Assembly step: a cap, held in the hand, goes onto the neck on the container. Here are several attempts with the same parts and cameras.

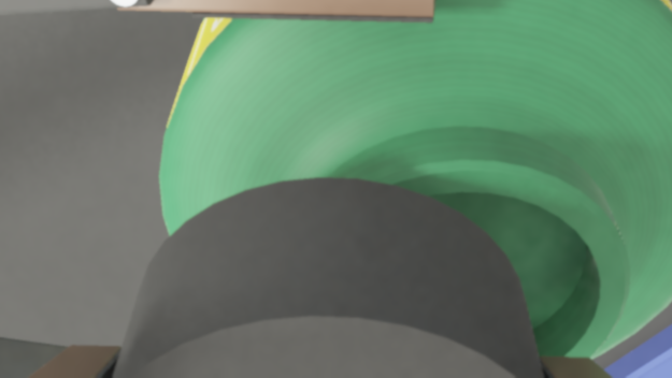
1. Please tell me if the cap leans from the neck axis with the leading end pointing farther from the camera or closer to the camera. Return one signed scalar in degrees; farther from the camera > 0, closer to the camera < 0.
0
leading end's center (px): (331,329)

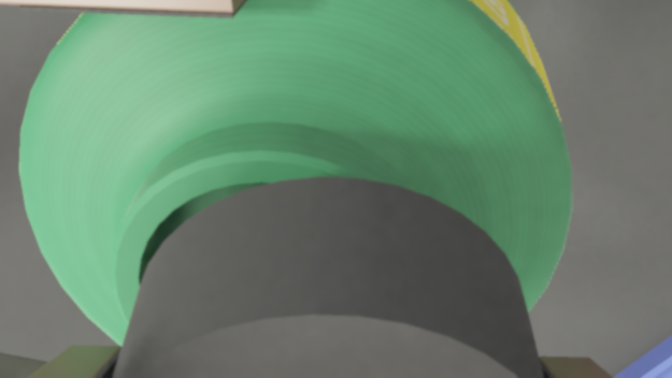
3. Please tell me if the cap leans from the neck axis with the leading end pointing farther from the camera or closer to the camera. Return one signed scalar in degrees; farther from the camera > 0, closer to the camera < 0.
-3
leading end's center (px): (331,329)

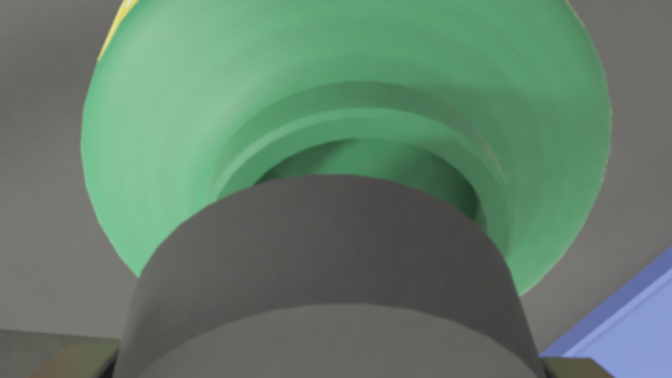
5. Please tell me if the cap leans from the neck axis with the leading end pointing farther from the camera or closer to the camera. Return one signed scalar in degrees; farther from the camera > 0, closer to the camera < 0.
0
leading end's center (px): (325,330)

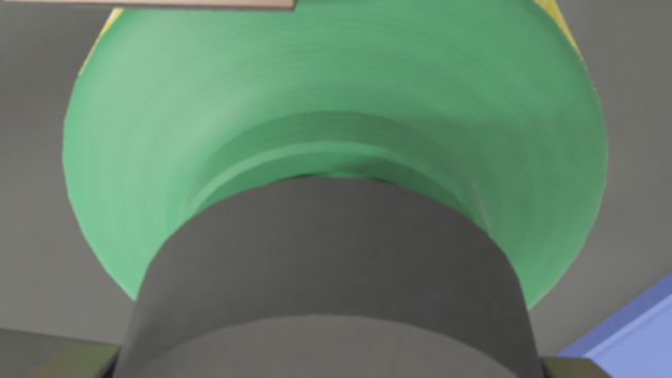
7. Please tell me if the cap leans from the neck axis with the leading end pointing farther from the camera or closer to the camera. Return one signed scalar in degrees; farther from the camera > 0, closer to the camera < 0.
0
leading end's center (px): (331,329)

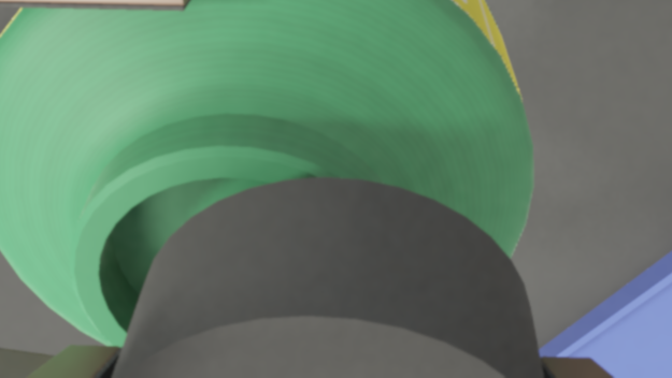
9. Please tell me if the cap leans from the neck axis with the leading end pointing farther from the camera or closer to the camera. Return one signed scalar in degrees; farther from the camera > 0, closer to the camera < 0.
-1
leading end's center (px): (335,329)

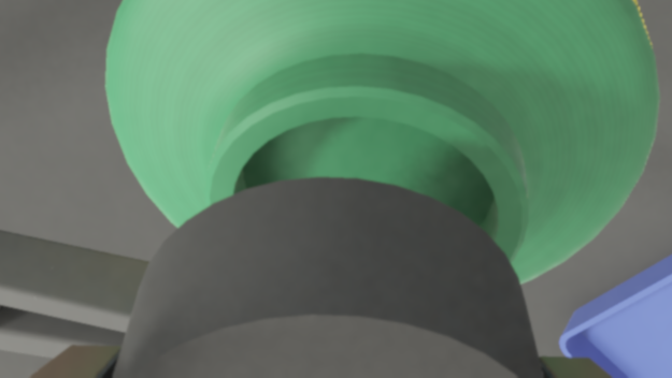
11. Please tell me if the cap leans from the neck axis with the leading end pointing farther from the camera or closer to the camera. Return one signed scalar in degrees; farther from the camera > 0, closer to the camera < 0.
6
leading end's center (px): (331,329)

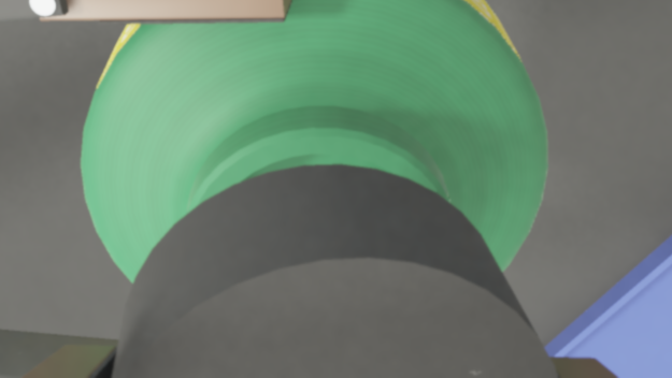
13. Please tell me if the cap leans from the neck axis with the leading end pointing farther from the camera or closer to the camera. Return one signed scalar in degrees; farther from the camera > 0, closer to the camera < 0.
6
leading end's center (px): (318,335)

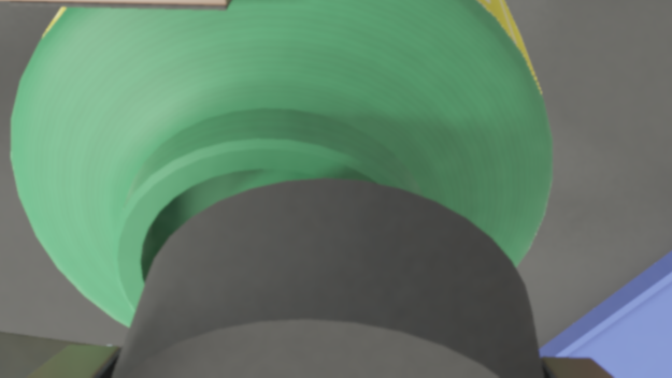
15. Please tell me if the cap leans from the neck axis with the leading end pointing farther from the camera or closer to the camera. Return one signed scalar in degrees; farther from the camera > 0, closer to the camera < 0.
-1
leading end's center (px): (335,329)
